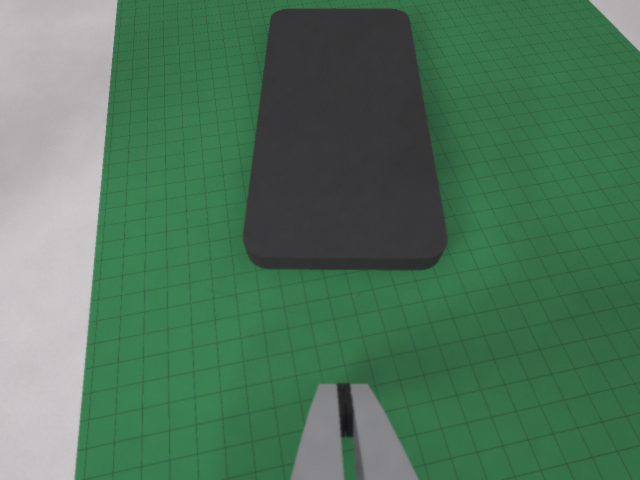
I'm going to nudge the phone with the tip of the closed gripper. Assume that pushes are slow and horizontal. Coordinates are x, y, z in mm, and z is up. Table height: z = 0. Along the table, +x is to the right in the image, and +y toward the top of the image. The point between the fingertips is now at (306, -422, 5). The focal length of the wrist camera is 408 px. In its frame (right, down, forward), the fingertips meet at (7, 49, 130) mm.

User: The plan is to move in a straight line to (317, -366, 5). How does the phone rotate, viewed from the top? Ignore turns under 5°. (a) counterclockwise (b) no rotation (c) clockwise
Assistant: b

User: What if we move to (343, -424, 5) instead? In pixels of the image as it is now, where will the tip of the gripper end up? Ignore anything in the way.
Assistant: (460, 396)
